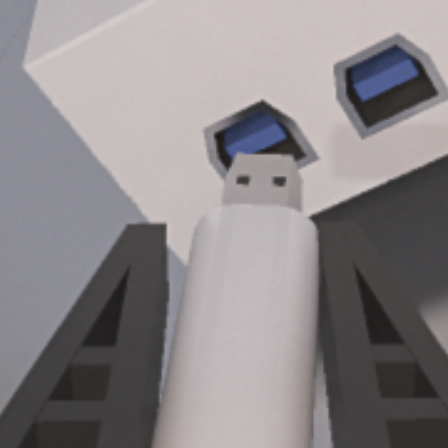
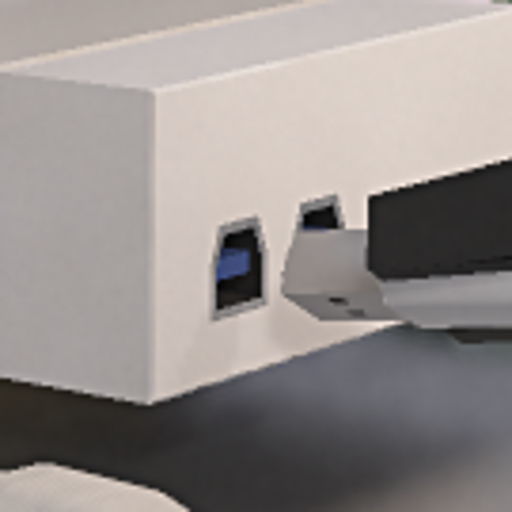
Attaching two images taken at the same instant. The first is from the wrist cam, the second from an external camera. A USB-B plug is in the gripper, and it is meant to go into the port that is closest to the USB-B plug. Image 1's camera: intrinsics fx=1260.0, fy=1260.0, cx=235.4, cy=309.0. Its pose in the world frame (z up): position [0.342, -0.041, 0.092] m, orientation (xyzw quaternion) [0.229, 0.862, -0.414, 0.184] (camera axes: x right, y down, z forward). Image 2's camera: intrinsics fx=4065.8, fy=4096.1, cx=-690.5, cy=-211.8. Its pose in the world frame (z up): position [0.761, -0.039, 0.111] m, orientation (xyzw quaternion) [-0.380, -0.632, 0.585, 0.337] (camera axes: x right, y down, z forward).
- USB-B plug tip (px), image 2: (304, 274)
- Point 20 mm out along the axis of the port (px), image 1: (258, 270)
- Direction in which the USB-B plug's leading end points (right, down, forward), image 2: [-0.69, 0.11, 0.71]
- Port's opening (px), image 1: (255, 147)
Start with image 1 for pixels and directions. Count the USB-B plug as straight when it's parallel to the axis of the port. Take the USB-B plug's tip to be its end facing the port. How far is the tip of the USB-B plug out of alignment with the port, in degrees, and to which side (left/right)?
4 degrees, right
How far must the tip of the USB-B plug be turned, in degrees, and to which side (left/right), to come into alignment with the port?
4 degrees, left
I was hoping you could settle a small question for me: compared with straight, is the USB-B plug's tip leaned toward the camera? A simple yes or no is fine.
No
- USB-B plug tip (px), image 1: (264, 184)
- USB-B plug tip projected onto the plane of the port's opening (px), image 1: (262, 143)
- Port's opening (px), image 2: (238, 267)
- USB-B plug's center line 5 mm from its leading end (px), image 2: (346, 273)
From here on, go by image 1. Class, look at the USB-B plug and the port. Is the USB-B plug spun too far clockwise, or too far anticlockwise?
clockwise
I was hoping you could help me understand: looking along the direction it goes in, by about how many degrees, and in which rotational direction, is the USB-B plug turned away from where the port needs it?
30° clockwise
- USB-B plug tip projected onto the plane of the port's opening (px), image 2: (243, 265)
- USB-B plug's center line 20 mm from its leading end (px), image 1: (251, 294)
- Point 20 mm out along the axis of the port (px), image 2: (409, 293)
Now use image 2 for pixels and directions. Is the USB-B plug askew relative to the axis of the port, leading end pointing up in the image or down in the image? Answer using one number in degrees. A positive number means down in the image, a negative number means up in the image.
9
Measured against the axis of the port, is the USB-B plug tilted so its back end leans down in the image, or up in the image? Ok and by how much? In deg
9° up
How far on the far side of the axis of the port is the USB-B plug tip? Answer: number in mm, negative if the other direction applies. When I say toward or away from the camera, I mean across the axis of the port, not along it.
0.9
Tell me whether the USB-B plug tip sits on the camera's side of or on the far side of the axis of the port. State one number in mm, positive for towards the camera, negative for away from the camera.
-0.9
